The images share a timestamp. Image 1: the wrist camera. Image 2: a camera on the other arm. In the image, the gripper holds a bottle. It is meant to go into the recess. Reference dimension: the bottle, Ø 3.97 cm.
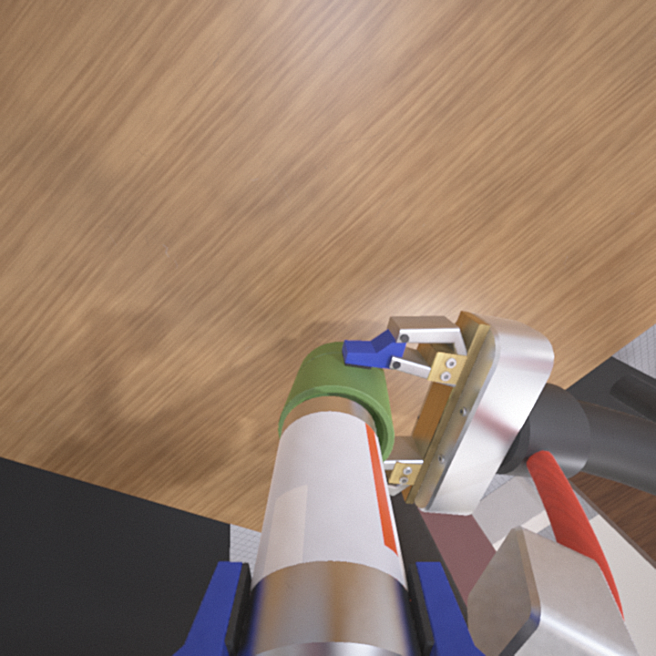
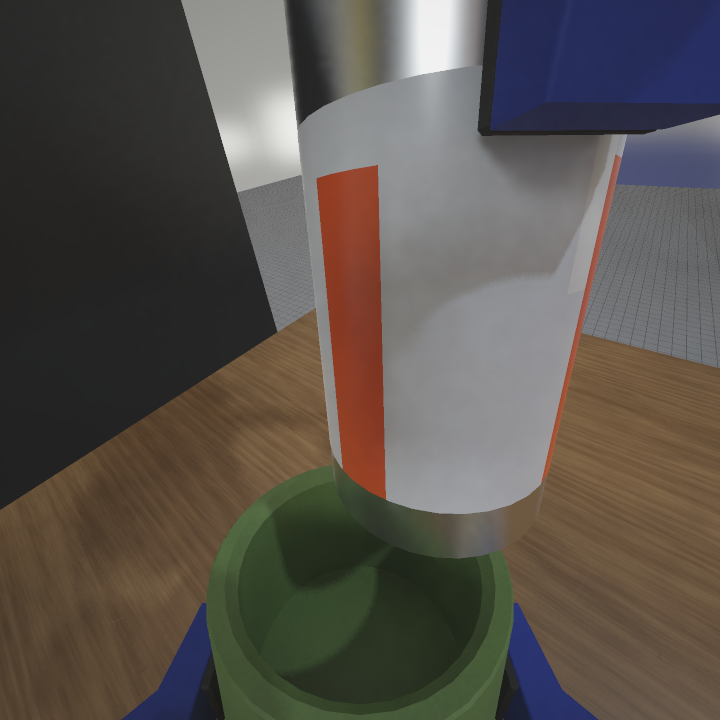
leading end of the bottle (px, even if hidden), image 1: (328, 430)
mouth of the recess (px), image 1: (335, 436)
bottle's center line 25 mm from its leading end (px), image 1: (329, 482)
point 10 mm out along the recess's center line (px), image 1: (333, 451)
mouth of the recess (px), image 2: (359, 544)
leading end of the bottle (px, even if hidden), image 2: (430, 472)
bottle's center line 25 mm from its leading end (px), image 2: (435, 361)
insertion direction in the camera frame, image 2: [0.00, 0.96, 0.29]
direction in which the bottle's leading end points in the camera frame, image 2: [0.05, 0.92, 0.39]
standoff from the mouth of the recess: 1.41 cm
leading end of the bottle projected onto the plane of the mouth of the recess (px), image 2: (426, 527)
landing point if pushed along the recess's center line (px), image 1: (331, 410)

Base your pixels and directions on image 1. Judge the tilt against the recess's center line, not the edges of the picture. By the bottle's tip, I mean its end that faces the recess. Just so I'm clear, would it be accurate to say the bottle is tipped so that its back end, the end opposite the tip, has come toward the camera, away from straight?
No

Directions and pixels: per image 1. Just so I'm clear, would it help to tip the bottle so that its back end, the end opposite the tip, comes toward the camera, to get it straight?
Yes

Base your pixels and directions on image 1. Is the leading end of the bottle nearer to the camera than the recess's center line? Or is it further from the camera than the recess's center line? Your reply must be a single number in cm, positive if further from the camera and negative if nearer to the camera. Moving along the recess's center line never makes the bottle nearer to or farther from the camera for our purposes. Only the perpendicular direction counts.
-1.50

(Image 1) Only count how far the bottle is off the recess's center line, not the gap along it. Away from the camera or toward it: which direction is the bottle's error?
Toward the camera.

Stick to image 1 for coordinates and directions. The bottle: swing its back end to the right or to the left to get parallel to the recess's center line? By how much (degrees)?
6 deg left

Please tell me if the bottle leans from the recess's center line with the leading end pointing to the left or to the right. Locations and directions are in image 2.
right

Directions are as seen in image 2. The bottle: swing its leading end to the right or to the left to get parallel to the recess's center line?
left
